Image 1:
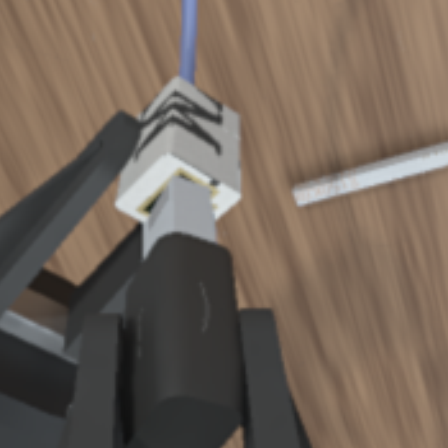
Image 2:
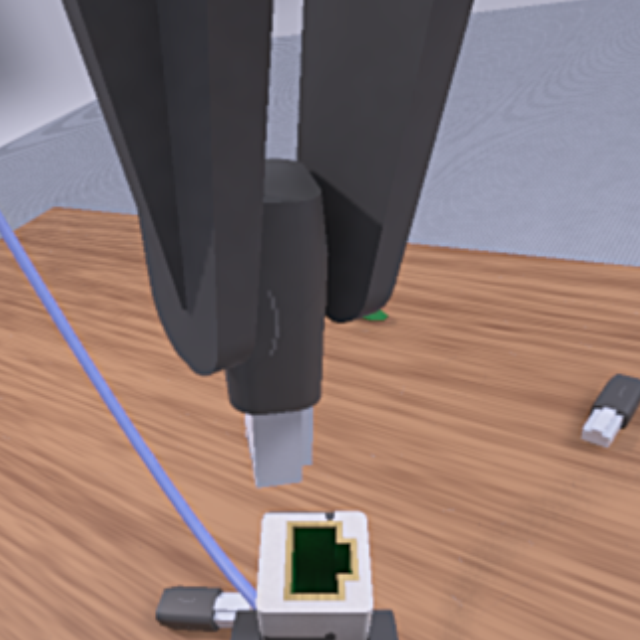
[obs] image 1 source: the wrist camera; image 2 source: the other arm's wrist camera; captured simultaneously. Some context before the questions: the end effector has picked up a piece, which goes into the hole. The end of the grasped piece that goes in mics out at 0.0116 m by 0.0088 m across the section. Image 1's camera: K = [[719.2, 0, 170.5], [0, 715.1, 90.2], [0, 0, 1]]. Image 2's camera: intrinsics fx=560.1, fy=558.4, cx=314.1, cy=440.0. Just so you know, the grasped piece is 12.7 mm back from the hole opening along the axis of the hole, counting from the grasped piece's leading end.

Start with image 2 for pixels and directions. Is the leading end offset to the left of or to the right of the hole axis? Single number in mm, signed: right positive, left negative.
-5.7
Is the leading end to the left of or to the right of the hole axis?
Left
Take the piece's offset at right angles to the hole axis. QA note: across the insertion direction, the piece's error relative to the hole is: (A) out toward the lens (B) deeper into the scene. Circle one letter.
B
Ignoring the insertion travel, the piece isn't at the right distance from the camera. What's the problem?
It's too far from the camera.
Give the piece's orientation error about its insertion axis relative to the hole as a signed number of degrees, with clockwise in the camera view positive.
-12°
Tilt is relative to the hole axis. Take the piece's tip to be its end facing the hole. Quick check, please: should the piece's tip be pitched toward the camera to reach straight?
No
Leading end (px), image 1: (176, 205)
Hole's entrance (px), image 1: (177, 200)
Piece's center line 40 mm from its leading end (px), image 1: (182, 434)
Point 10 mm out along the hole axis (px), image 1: (173, 241)
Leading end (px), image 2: (273, 459)
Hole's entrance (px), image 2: (314, 558)
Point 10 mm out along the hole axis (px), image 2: (314, 522)
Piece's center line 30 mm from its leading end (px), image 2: (266, 272)
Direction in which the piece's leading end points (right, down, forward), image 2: [-0.02, 0.75, 0.66]
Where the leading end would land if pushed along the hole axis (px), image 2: (277, 508)
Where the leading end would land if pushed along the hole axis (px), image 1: (181, 154)
